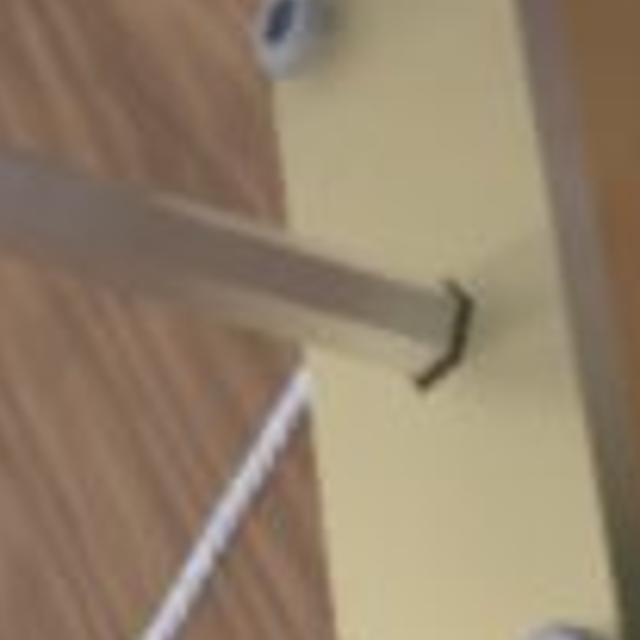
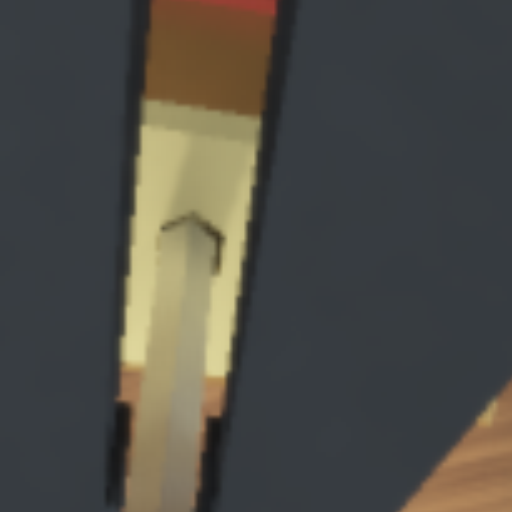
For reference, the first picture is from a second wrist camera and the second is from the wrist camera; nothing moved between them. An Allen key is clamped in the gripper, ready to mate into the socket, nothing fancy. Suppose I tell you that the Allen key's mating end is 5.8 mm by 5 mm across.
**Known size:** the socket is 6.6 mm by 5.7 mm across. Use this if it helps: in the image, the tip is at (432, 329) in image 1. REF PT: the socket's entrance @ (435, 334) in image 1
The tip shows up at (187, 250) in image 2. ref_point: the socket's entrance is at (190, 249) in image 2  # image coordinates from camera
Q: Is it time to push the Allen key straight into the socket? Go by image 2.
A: Yes. It's lined up and straight, so guide it straight in.

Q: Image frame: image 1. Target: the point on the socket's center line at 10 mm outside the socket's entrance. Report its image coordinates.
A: (291, 291)

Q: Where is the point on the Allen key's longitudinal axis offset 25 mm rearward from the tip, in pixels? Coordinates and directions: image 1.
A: (58, 216)

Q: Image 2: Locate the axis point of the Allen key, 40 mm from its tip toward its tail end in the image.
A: (163, 469)

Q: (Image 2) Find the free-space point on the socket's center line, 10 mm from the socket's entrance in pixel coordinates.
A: (185, 298)

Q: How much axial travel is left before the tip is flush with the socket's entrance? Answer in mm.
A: 0.2 mm

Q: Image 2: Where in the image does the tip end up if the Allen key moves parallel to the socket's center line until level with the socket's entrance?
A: (187, 249)

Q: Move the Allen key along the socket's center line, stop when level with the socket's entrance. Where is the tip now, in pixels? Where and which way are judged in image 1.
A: (434, 330)

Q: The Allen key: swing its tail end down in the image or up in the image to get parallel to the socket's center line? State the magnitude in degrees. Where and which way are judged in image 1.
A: 0°

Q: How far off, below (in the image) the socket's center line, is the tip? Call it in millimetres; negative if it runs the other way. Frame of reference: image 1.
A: -0.2
